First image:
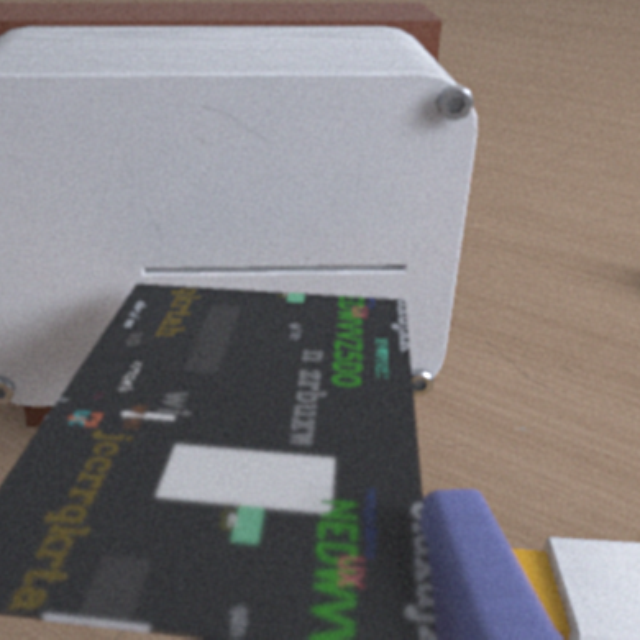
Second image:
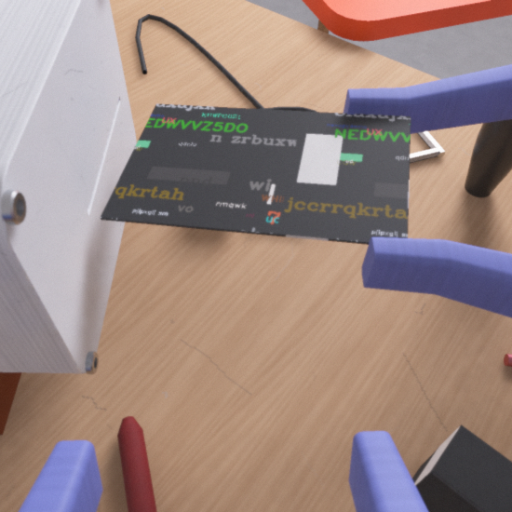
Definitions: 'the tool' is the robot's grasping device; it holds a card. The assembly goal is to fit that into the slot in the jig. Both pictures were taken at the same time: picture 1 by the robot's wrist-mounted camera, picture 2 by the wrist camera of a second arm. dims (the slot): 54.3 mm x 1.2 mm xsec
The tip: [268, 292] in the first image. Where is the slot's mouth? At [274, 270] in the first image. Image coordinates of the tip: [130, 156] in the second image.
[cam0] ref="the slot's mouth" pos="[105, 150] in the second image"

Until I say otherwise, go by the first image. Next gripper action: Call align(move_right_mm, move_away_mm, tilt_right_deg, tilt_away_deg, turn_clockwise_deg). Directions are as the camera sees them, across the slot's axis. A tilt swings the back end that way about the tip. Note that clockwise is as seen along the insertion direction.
align(2.0, -0.3, 9, 8, 1)
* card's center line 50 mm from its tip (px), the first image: [226, 434]
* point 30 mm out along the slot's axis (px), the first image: [286, 353]
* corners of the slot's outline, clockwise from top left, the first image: [149, 269], [399, 266], [399, 271], [149, 274]
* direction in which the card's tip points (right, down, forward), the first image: [0.14, -0.35, 0.92]
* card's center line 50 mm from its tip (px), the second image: [286, 167]
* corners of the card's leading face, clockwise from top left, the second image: [154, 106], [155, 108], [102, 216], [100, 214]
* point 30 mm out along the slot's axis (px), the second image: [200, 153]
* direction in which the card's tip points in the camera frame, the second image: [-0.98, -0.11, 0.17]
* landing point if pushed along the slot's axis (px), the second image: [105, 155]
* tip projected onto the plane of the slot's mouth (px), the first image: [265, 272]
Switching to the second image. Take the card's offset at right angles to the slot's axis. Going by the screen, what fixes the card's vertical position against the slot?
Bring it higher
